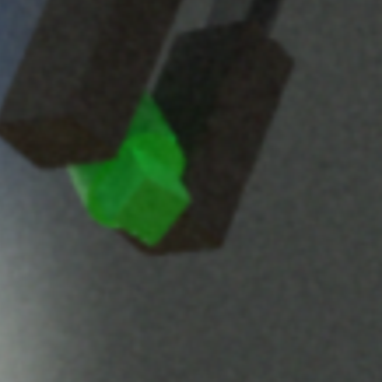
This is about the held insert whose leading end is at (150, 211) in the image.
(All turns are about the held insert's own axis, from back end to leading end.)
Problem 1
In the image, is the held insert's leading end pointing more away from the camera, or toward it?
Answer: toward
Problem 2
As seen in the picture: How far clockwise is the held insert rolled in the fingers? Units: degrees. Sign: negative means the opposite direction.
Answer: -9
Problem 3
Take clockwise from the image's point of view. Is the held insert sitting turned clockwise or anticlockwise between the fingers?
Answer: anticlockwise
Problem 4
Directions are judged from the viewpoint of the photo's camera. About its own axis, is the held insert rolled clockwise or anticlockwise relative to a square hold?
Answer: anticlockwise
